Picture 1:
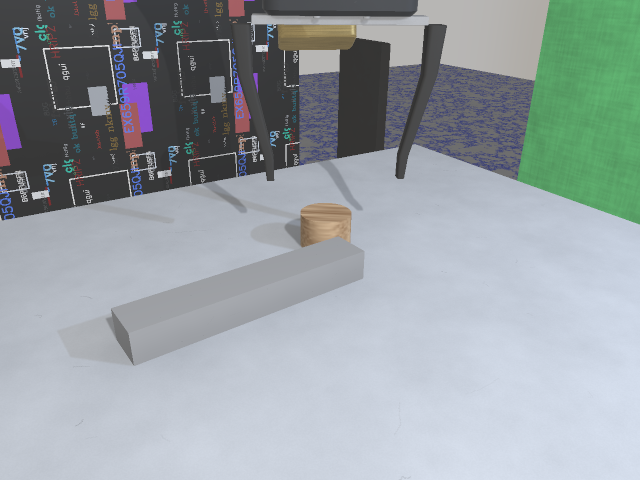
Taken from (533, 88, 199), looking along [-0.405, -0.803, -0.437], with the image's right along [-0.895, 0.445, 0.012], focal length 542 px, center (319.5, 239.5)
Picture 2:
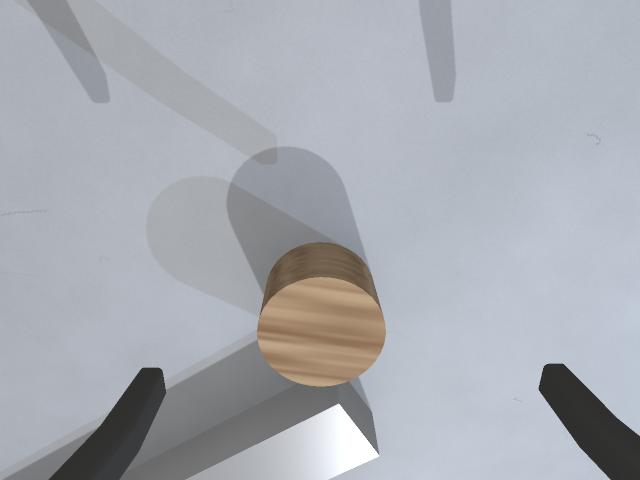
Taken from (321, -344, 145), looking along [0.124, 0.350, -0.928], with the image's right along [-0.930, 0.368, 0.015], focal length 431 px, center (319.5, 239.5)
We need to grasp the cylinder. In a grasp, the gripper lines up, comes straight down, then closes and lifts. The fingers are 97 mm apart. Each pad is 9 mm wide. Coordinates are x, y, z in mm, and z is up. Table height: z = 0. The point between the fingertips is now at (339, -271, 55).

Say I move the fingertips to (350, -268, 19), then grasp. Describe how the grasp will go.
It's held firmly, and lifts cleanly.

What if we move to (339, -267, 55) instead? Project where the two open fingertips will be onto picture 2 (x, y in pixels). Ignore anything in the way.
(171, 391) and (543, 387)

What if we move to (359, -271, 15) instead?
(151, 321) and (429, 318)

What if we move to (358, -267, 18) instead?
(157, 333) and (438, 331)

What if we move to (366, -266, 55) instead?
(83, 423) and (445, 419)
